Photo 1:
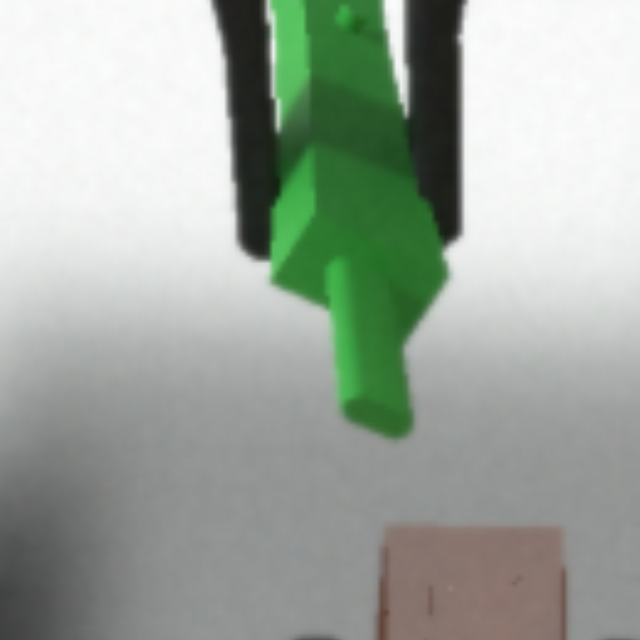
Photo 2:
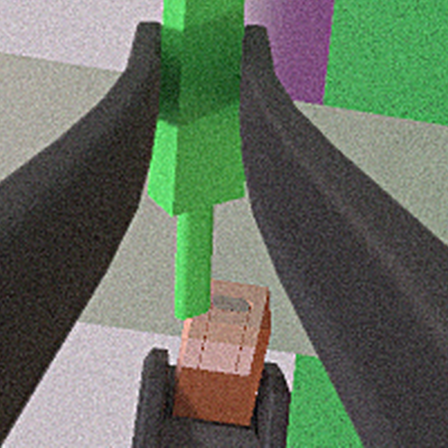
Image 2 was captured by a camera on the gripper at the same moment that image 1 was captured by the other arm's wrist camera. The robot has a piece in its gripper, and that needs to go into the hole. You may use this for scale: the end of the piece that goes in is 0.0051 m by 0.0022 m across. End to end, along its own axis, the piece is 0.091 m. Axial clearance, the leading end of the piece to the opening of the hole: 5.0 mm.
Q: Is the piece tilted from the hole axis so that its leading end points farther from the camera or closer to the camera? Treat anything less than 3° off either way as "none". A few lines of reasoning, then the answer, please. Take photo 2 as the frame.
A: If it were straight, the piece would be seen about 48° from end-on
It's seen about 56° from end-on
Its tail end leans 56 - 48 = 8° farther from the camera, so its leading end points closer to the camera
Answer: closer
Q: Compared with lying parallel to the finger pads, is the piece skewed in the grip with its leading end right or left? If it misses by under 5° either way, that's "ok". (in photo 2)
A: ok
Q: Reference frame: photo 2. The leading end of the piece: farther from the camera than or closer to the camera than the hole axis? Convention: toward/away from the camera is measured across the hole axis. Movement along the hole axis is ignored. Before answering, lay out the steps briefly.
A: Photo 2: leading end at (192, 311), hole at (231, 302)
Photo 1: leading end at (377, 418), hole at (474, 570)
Let g be the gap along the axis, d the offset away from photo 2's camera, and s the offset to the right in photo 2
s ≈ -4.9 mm
In photo 2 it looks -2.3 mm out along the axis: 0.75 g + 0.66 d + 0.01 s = -2.3
In photo 1 it looks 9.2 mm out along the axis: 0.75 g - 0.65 d + 0.1 s = 9.2
Solving: g = 5.0 mm, d = -9.1 mm
Answer: closer
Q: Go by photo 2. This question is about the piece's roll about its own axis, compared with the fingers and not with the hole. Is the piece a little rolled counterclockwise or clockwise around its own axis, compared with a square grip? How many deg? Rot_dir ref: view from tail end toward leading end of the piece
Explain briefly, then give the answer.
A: Across its leading end, its midline runs from (175, 317) to (208, 306)
Square in the fingers, that would run from (173, 311) to (211, 312)
So it's rolled about 32° counterclockwise
Answer: counterclockwise, 32°
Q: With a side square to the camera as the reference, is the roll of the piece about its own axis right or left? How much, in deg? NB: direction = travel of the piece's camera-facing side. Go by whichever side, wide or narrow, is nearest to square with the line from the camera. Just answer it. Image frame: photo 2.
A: right, 32°
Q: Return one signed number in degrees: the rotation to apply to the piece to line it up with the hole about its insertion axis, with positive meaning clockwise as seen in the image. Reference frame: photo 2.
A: 32
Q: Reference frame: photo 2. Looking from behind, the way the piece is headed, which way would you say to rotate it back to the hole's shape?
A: Clockwise.
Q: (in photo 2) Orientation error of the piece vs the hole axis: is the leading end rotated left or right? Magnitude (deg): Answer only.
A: right, 9°
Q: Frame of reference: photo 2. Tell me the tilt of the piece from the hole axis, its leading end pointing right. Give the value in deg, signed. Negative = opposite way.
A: 9
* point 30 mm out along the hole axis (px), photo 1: (482, 263)
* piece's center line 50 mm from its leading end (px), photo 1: (335, 65)
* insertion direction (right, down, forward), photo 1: [-0.02, 0.66, -0.75]
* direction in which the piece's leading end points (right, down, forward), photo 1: [0.11, 0.54, -0.84]
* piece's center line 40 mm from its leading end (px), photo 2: (203, 16)
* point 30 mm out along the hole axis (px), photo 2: (271, 119)
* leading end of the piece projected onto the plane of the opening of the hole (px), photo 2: (186, 341)
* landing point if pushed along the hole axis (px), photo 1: (372, 476)
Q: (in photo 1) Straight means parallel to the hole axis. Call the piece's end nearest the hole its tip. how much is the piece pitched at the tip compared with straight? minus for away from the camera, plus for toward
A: +9°
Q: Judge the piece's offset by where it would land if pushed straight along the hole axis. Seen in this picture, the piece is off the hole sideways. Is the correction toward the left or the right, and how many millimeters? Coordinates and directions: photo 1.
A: Toward the right, 6.5 mm
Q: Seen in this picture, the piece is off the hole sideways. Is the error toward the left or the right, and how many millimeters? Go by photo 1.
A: Toward the left, 6.5 mm
